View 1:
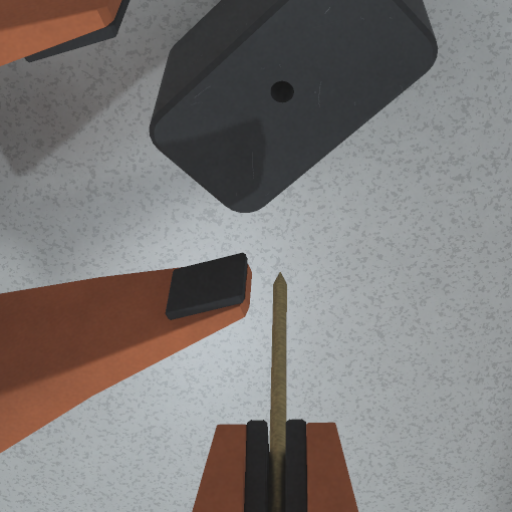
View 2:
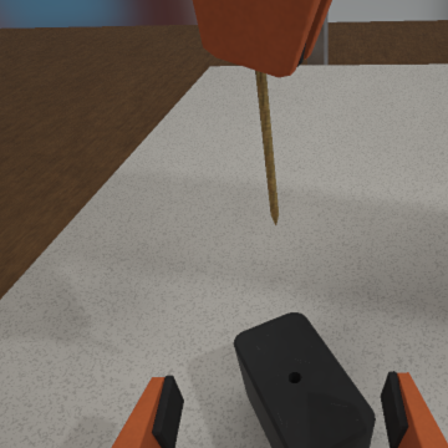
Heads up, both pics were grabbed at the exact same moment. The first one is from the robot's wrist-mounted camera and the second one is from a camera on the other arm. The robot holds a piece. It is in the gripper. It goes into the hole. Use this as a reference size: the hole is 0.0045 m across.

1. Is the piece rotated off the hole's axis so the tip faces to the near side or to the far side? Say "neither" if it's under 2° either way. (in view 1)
neither
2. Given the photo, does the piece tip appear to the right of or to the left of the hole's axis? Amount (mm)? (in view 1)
0 mm
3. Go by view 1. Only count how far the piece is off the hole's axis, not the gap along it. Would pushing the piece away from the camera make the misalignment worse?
No
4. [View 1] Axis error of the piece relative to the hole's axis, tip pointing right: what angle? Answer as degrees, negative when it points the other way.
0
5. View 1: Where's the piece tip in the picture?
x=280, y=272
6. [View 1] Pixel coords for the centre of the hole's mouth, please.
x=282, y=91
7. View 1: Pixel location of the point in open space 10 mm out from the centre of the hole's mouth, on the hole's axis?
x=281, y=115
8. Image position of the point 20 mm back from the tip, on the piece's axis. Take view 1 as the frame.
x=278, y=372
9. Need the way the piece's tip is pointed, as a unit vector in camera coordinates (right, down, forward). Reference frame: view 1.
[-0.04, -0.56, 0.83]
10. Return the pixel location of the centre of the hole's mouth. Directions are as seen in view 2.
x=294, y=377
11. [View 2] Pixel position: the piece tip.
x=275, y=225
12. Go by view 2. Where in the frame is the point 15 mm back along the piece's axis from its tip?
x=269, y=160
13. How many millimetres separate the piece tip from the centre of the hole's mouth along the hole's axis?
60 mm
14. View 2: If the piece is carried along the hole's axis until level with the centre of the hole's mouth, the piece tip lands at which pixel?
x=291, y=376
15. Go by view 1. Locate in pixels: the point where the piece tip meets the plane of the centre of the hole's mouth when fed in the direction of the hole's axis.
x=282, y=85
